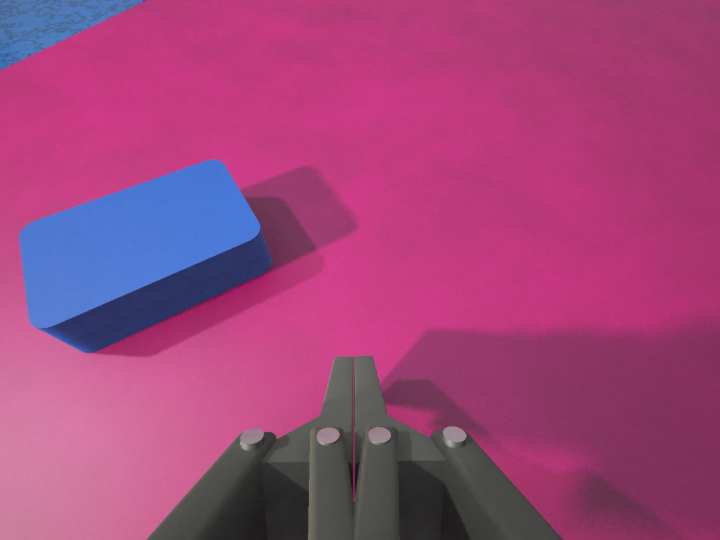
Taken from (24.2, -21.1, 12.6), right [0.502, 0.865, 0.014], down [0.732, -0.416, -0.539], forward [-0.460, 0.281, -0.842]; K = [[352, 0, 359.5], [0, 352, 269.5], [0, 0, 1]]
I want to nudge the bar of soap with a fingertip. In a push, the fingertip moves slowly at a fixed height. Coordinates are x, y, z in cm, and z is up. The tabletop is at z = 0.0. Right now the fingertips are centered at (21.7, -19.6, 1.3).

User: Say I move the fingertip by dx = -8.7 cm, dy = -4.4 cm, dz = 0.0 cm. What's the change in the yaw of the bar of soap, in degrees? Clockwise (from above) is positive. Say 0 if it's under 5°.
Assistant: 0

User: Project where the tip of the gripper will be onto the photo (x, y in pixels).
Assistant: (146, 246)

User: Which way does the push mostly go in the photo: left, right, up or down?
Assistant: left

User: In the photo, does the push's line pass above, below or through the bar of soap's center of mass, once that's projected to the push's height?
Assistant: Through it

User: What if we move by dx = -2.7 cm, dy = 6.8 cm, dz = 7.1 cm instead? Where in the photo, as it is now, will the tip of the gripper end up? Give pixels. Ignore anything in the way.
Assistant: (547, 54)

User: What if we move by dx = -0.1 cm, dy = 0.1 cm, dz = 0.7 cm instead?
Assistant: (356, 373)

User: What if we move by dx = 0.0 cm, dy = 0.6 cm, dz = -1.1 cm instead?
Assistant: (369, 384)
